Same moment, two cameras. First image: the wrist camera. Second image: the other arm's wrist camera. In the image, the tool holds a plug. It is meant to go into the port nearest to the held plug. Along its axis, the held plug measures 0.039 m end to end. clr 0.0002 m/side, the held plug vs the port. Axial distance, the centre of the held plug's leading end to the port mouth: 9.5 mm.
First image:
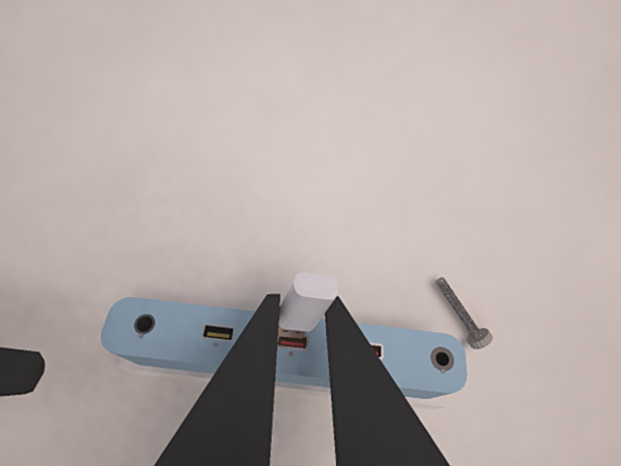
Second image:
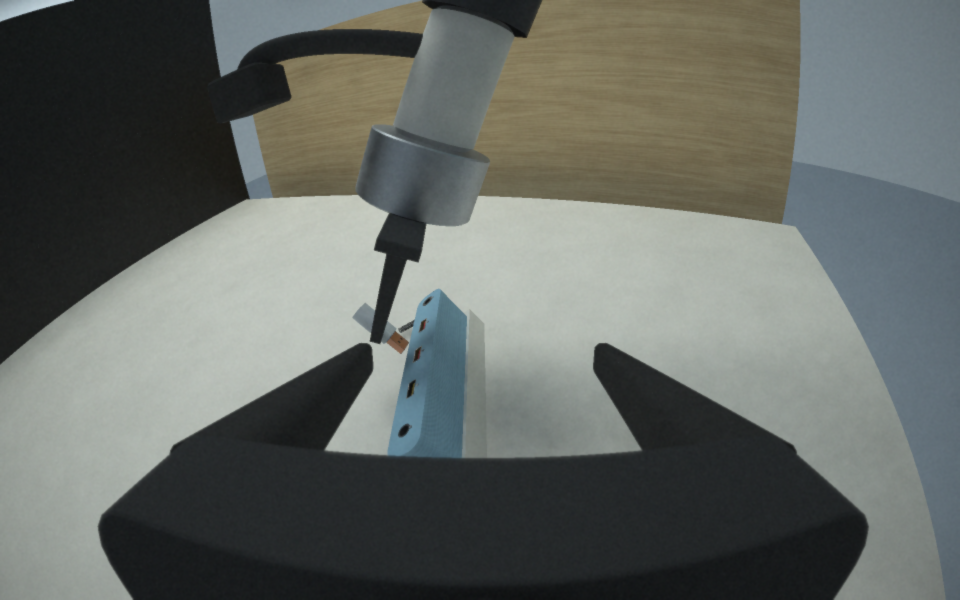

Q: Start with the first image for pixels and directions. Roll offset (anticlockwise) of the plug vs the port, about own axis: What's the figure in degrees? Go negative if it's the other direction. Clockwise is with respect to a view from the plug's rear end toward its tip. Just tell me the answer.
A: 6
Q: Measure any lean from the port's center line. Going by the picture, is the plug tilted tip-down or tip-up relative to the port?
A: tip-down
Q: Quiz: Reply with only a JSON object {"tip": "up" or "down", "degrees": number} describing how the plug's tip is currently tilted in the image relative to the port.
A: {"tip": "down", "degrees": 11}
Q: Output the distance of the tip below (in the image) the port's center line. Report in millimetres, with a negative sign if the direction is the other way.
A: -1.8
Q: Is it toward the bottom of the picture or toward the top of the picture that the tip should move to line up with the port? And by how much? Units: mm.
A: 1.8 mm down
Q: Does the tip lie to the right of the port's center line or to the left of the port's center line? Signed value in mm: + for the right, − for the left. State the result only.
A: -1.8
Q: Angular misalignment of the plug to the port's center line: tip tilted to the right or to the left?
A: Left
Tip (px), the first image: (288, 332)
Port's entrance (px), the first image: (292, 341)
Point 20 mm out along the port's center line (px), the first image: (292, 330)
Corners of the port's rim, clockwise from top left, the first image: (279, 334), (307, 337), (306, 348), (277, 345)
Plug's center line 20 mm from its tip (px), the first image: (301, 310)
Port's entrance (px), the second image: (417, 354)
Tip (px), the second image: (405, 348)
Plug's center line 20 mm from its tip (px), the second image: (381, 328)
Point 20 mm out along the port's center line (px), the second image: (396, 334)
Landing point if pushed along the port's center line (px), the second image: (415, 357)
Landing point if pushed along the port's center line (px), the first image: (288, 337)
